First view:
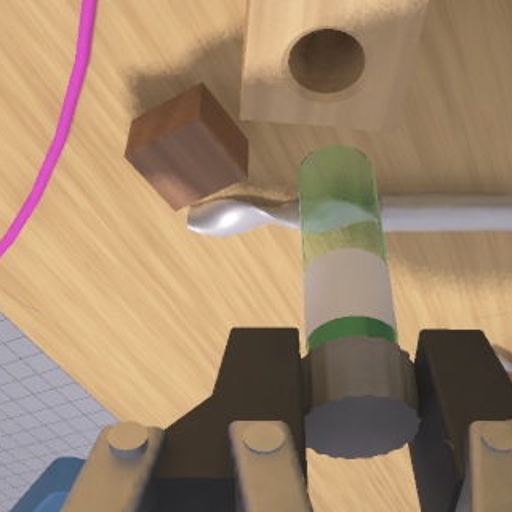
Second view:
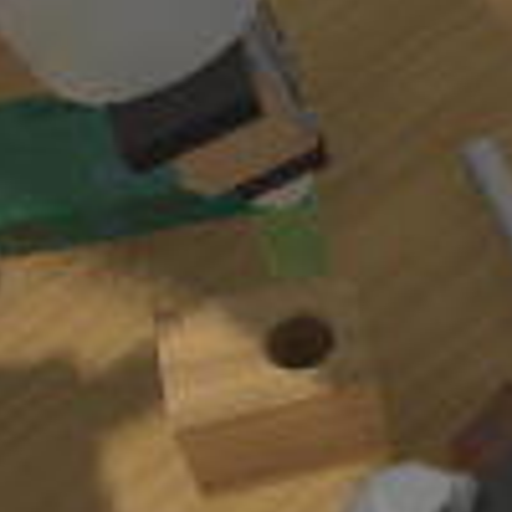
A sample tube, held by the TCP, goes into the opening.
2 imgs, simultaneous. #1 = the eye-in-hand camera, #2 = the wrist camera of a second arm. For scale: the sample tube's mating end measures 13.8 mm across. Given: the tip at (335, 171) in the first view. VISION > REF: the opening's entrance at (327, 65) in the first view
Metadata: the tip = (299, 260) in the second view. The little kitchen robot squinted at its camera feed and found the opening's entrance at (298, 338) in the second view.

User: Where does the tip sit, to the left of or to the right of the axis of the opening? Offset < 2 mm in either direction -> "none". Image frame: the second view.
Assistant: Right
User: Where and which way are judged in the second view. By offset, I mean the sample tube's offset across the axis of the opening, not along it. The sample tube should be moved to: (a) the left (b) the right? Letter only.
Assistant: a
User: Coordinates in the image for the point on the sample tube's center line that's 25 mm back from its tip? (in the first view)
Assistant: (345, 269)
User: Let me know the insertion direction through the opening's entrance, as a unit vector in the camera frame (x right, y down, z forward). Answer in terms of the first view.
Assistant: [0.01, -0.82, 0.57]
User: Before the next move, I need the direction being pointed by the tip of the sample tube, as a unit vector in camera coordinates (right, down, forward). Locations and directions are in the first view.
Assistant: [0.01, -0.82, 0.57]
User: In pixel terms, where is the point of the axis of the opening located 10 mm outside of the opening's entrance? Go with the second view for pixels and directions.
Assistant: (291, 315)
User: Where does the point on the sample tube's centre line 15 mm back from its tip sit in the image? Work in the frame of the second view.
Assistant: (288, 218)
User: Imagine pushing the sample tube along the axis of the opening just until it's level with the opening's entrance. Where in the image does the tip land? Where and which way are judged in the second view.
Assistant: (318, 333)
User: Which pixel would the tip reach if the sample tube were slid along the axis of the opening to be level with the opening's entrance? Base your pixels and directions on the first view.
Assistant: (325, 85)
